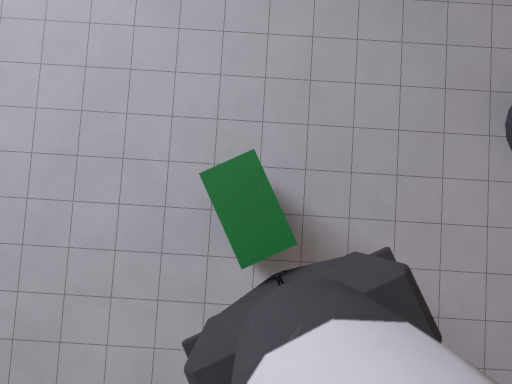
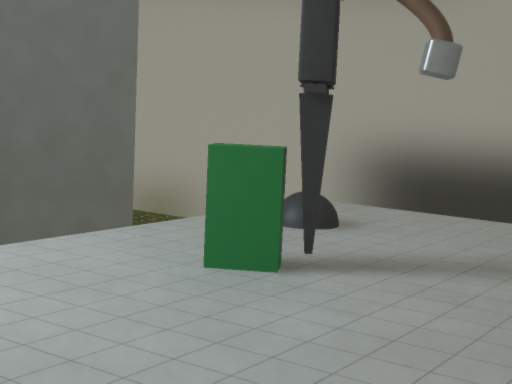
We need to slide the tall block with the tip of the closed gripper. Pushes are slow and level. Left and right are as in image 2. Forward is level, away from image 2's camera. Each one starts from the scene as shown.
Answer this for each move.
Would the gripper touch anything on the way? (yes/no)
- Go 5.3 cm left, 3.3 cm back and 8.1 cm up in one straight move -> yes
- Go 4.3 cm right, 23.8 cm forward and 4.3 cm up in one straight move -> no
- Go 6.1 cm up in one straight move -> no
